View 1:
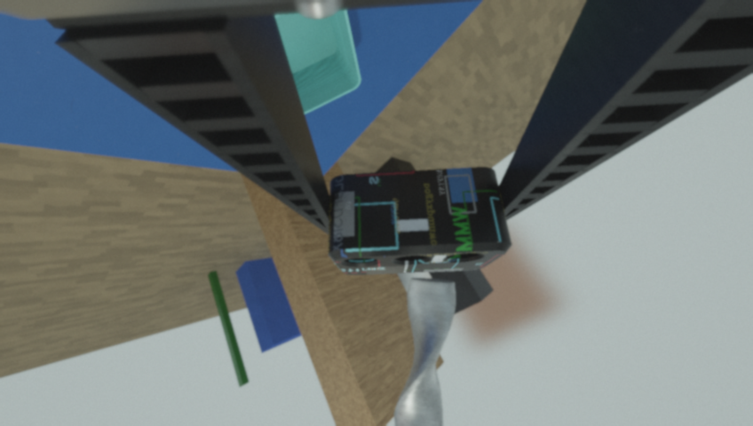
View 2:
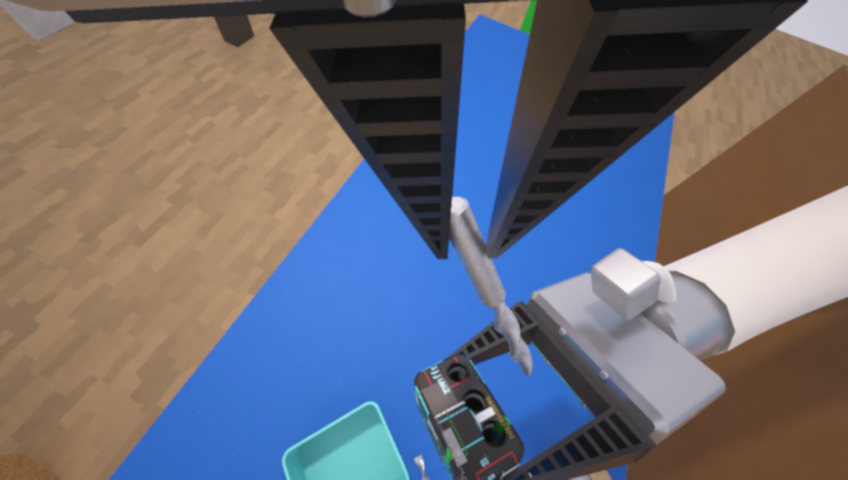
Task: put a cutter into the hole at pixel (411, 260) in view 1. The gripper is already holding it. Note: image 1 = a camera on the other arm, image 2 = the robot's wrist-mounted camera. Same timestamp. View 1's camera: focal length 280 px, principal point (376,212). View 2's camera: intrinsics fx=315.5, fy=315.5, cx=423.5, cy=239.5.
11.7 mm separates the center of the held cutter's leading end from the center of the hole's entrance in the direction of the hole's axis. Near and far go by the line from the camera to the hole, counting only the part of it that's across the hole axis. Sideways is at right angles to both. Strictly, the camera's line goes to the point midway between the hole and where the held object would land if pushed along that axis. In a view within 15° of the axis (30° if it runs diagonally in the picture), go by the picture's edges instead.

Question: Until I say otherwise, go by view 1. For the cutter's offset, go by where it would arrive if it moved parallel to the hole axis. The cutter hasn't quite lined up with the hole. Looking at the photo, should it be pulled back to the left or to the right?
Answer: It should be pulled back to the left.
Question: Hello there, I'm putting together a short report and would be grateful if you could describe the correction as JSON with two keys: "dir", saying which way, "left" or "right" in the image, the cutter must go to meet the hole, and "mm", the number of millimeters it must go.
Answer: {"dir": "left", "mm": 5.4}
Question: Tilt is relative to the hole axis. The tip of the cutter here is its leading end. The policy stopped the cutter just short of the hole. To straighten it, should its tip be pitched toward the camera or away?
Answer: Its tip should be pitched away from the camera.
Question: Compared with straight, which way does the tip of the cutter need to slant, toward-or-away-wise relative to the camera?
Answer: Away from the camera
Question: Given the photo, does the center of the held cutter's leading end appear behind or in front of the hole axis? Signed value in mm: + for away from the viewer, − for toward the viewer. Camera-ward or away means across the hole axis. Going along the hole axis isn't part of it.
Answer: -30.1
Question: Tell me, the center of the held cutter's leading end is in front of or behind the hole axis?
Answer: In front
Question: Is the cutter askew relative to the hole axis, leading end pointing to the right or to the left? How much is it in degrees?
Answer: 11° right
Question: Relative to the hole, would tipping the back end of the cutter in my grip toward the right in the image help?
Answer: Yes
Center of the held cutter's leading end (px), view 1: (432,280)
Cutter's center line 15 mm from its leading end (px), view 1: (426,344)
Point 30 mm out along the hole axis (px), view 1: (419,355)
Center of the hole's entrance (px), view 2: (474,398)
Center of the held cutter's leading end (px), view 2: (525,367)
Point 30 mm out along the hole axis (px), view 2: (478,371)
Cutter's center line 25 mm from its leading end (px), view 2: (514,343)
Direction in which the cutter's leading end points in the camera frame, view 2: [0.40, 0.71, 0.58]
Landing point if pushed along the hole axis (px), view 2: (521,377)
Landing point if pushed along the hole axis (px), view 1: (427,233)
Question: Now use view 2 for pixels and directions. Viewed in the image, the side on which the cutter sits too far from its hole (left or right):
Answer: Right
